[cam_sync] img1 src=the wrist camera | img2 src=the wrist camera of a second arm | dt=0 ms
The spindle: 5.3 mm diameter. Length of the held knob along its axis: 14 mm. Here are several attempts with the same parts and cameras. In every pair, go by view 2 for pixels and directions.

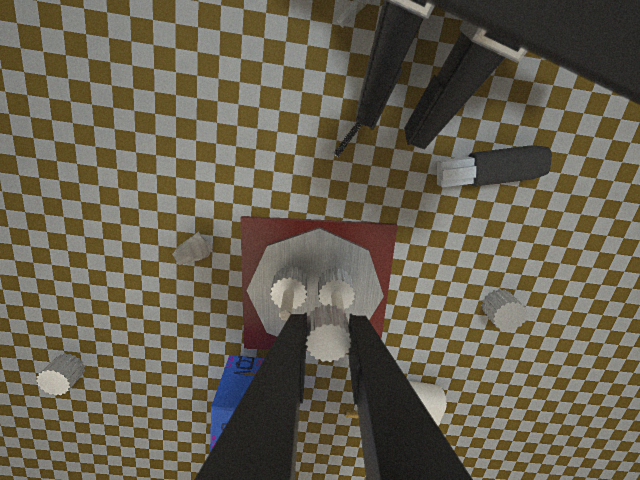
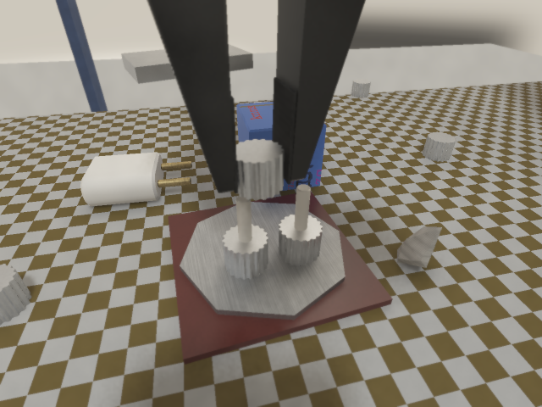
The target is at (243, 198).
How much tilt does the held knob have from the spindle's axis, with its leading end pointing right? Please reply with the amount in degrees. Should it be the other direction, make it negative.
+1
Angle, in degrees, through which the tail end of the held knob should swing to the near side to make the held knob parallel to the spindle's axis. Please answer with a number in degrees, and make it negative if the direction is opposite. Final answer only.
0
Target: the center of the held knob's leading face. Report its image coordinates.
(258, 185)

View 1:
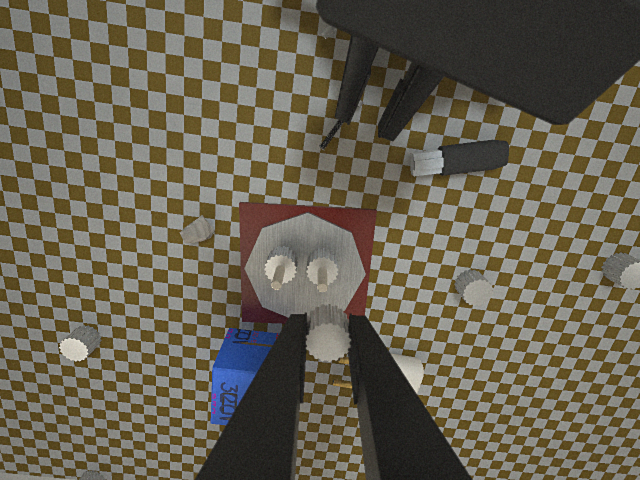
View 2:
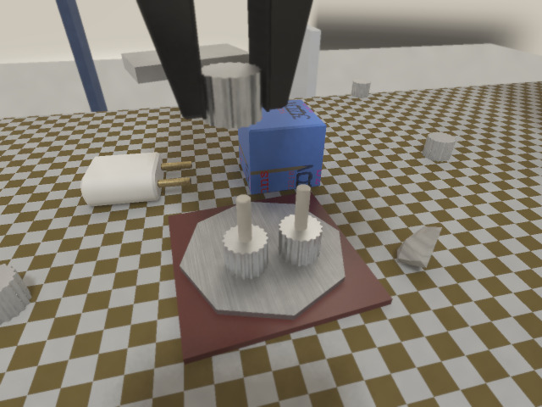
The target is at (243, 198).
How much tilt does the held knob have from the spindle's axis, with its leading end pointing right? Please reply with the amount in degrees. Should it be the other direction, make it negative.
0
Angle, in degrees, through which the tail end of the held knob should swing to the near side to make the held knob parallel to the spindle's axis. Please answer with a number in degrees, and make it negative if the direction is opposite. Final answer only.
0
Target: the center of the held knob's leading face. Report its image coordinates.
(232, 117)

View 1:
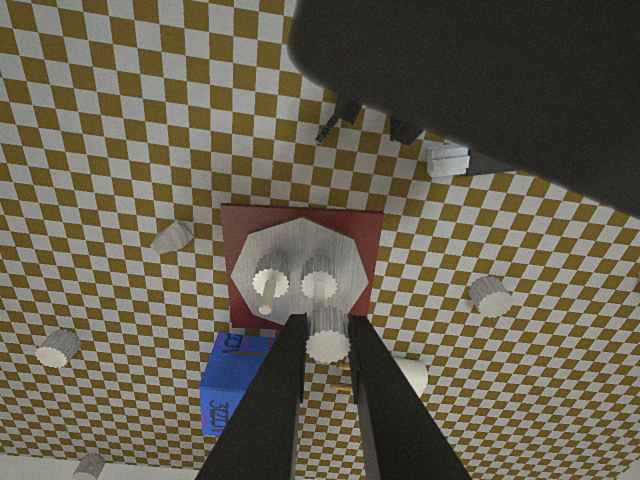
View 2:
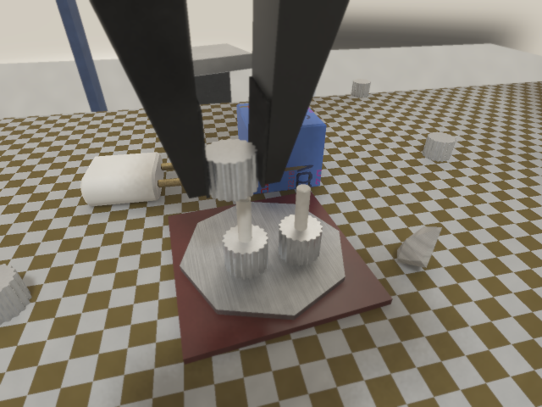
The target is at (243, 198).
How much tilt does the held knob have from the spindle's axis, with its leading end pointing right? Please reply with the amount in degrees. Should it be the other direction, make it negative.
0
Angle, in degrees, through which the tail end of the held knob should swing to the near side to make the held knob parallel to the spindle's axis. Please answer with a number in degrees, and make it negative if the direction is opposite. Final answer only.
0
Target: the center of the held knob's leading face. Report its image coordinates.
(232, 186)

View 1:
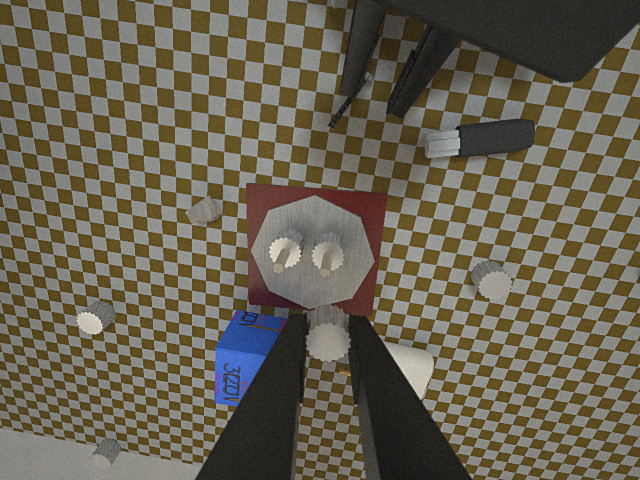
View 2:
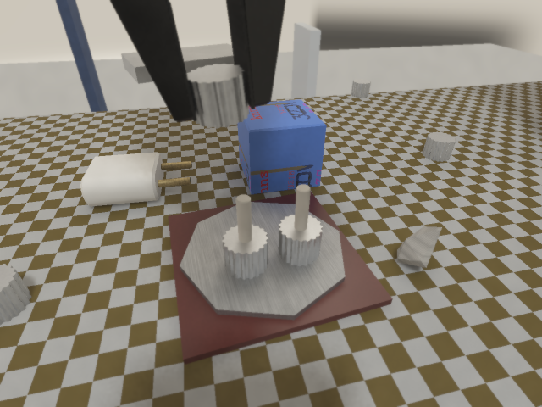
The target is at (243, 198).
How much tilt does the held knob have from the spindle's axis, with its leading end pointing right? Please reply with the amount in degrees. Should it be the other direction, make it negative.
+5
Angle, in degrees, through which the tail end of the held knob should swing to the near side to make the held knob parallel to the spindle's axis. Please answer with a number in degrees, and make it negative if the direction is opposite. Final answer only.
-3
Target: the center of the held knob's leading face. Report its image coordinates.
(222, 115)

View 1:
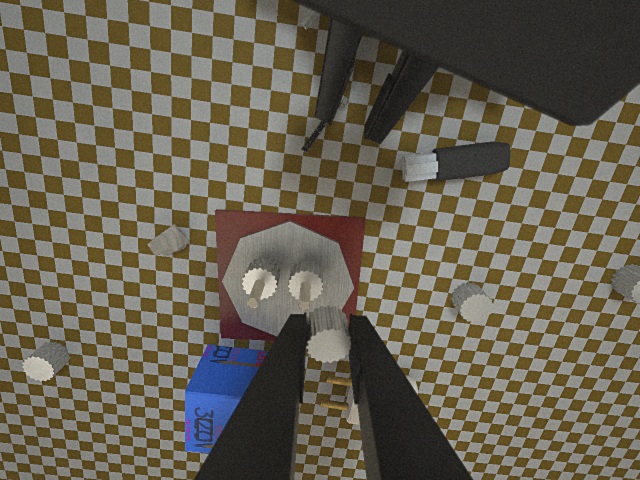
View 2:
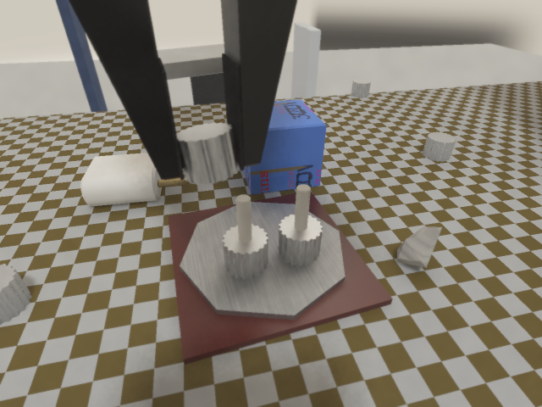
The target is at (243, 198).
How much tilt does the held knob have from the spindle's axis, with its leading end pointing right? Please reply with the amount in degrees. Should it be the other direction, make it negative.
+6
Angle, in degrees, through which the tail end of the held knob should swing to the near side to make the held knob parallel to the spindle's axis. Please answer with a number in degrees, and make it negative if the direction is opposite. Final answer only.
+7
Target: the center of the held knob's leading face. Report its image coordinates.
(212, 172)

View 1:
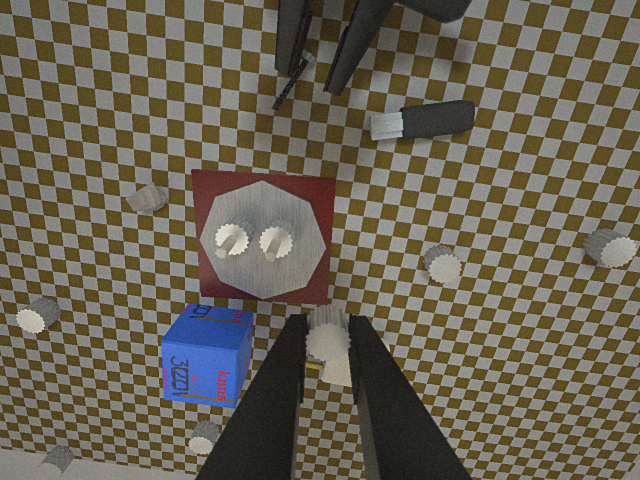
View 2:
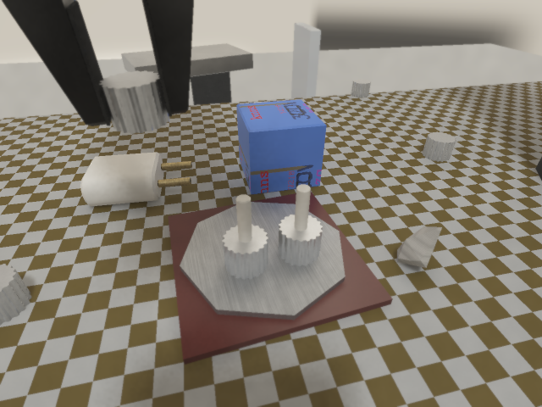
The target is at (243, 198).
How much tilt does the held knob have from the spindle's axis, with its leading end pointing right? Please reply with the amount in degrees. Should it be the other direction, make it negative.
+2
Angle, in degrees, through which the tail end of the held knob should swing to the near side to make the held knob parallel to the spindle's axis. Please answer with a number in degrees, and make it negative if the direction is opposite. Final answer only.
-1
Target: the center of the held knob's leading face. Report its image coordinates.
(142, 122)
